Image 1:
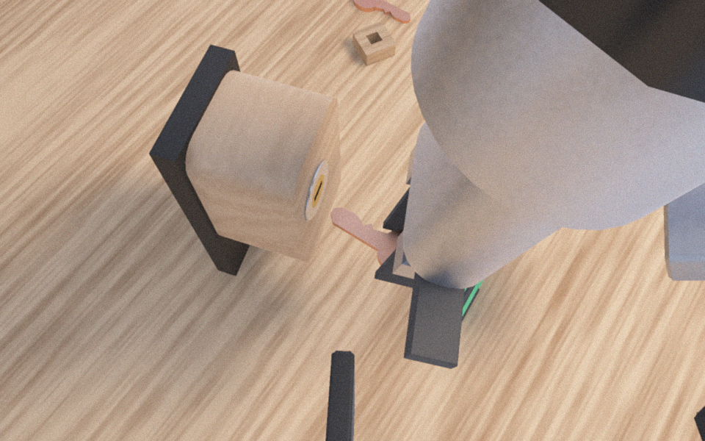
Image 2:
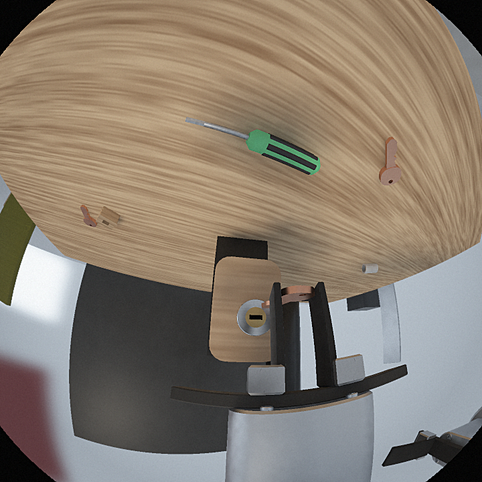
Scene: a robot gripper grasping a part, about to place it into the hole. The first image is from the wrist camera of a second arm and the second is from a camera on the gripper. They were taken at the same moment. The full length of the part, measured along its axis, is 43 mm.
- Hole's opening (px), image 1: (318, 191)
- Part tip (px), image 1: (332, 211)
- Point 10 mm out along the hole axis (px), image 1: (340, 197)
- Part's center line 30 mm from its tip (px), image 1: (393, 248)
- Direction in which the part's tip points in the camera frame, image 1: [-0.84, -0.51, 0.19]
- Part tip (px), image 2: (264, 306)
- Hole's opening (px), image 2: (255, 317)
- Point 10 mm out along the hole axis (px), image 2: (259, 316)
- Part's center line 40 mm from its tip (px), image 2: (303, 290)
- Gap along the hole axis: 7 mm
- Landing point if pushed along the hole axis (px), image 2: (261, 307)
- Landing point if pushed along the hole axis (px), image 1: (315, 206)
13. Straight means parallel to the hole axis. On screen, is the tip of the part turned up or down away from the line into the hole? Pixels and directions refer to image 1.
up
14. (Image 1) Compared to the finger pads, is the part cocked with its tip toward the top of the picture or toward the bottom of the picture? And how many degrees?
Up, 23°
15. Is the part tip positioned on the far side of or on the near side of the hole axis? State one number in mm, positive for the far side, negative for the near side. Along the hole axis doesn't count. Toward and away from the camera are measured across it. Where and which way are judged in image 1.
4
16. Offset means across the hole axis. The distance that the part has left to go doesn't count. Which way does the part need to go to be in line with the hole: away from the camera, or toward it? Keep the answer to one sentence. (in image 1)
It needs to go toward the camera.
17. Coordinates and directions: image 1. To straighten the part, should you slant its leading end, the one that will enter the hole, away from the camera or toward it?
toward
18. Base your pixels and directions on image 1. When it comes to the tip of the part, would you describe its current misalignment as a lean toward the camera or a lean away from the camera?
Away
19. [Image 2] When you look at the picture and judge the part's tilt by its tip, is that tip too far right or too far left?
The tip is too far left.
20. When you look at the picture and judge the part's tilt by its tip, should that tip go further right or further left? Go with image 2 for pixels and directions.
The tip should go further right.
